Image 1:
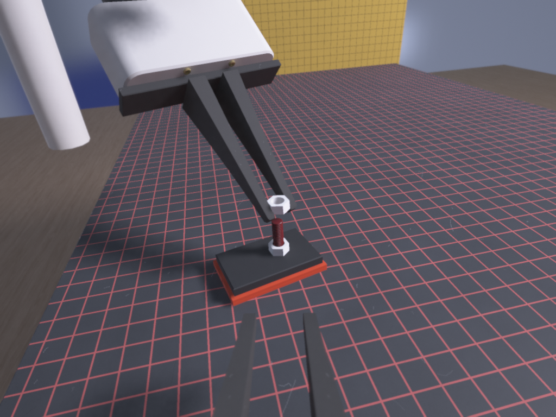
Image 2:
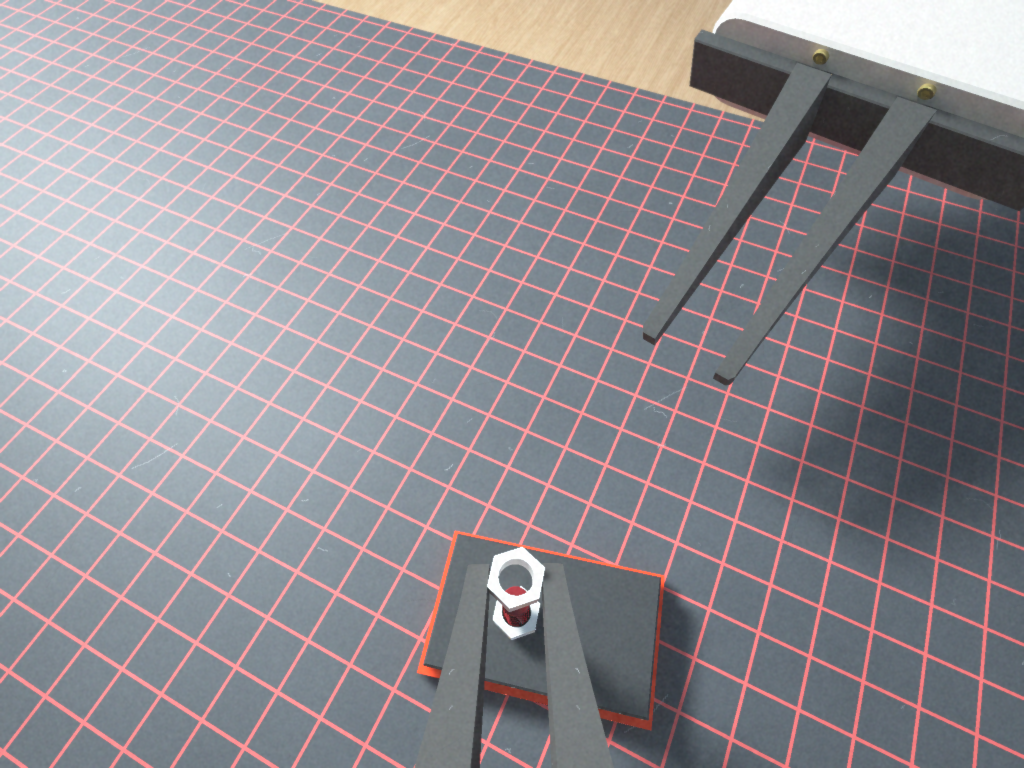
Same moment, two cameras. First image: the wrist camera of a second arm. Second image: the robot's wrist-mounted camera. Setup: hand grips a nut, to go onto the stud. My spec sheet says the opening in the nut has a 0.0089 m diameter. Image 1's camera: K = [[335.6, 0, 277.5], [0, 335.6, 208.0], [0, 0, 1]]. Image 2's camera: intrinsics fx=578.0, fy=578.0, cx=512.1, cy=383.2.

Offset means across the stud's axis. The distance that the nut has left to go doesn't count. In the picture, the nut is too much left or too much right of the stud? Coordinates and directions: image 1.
Too much right
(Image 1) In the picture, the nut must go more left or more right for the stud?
More left
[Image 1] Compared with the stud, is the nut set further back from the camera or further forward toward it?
Further forward
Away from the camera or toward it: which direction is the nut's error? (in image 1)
Toward the camera.
